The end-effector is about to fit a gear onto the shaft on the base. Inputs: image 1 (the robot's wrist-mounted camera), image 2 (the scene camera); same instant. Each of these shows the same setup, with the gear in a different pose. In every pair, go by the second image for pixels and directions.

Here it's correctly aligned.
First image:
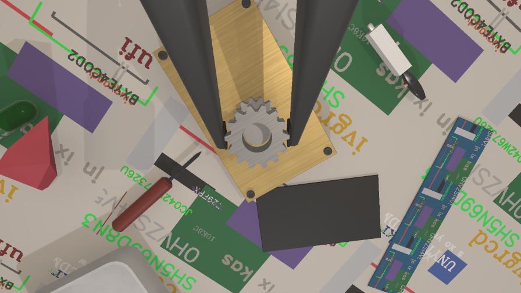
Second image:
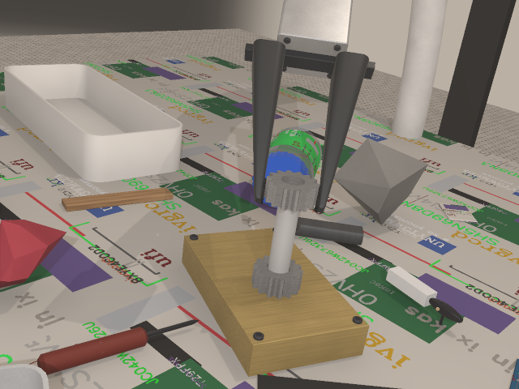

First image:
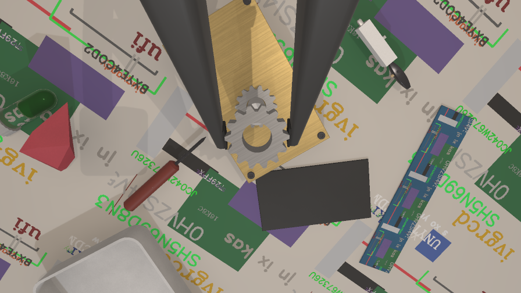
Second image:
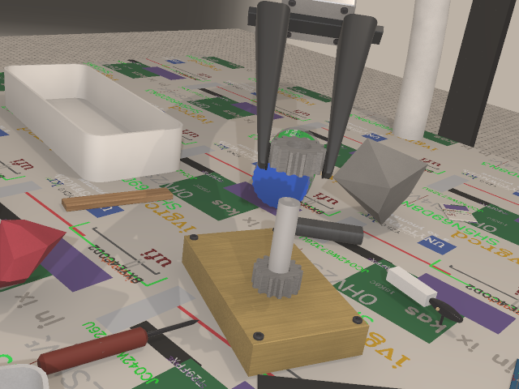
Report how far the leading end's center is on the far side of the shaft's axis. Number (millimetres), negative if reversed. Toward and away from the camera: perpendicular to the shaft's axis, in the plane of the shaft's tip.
-7.1
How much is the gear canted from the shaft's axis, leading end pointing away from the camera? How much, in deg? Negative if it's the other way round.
0

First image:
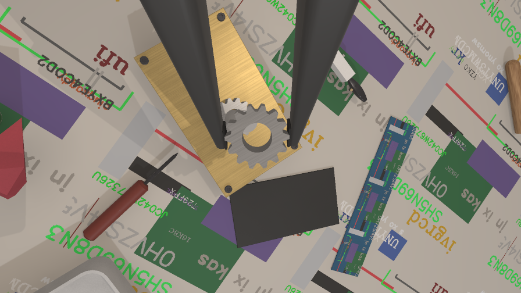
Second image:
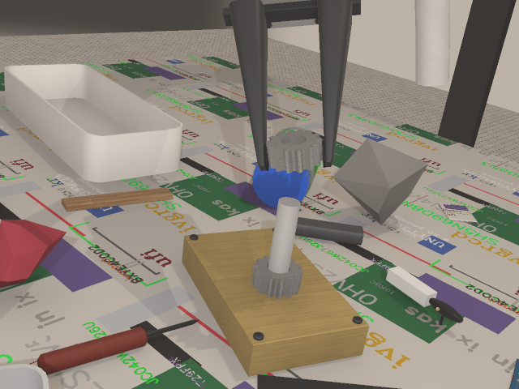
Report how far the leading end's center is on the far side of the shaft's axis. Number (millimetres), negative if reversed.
-4.9
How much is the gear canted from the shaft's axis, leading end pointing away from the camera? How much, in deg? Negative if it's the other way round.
+5

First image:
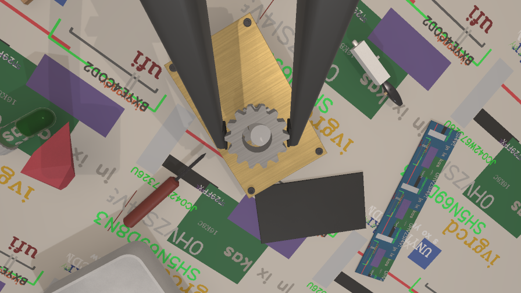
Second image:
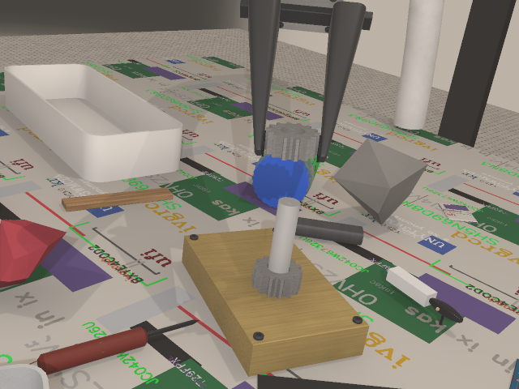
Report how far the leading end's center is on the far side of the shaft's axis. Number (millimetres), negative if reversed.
+6.5
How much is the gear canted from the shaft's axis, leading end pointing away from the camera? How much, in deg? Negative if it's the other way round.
+1

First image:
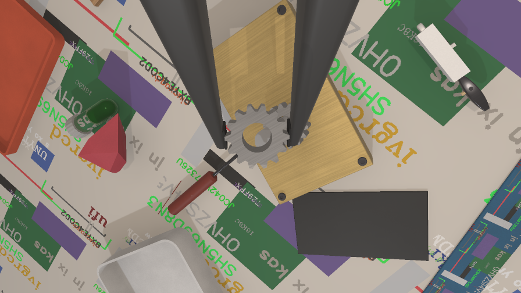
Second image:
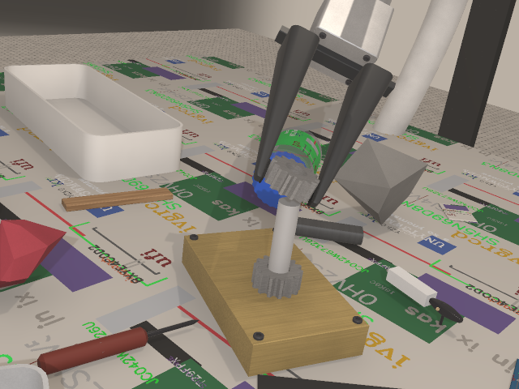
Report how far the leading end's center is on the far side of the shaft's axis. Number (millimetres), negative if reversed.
+5.8
